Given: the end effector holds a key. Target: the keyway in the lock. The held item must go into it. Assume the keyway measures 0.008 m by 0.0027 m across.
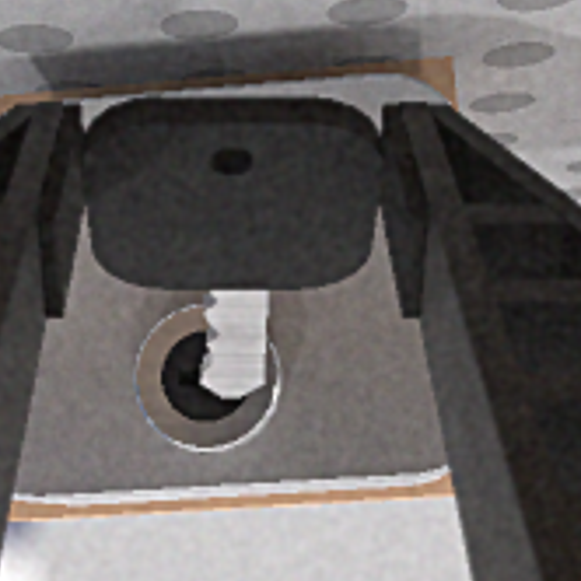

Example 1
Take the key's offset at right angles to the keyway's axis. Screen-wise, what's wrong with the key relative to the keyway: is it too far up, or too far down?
It's too far down on the screen.
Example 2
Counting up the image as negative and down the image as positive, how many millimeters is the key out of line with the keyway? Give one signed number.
+6 mm
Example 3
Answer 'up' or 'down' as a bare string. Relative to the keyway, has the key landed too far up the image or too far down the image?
down
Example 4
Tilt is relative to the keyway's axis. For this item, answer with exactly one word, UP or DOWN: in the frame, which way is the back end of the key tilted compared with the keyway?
UP
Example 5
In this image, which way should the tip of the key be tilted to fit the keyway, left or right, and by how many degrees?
Right, 6 degrees
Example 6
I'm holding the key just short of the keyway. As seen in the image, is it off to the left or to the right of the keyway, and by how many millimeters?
To the right, 8 mm
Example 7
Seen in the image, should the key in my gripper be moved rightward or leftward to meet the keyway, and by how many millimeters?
Leftward, 8 mm
